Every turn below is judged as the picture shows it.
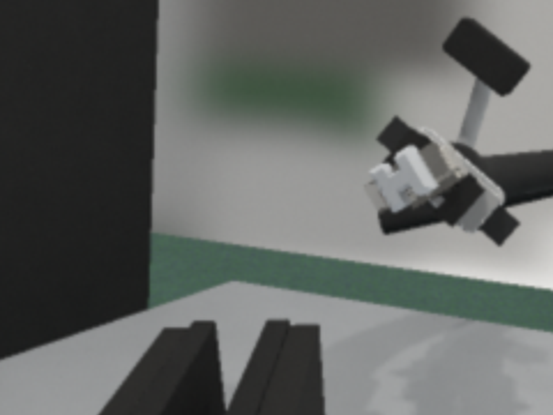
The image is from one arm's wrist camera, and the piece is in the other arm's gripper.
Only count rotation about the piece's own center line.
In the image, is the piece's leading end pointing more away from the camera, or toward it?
Toward
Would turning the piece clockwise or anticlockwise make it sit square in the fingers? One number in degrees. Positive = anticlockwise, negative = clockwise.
+18
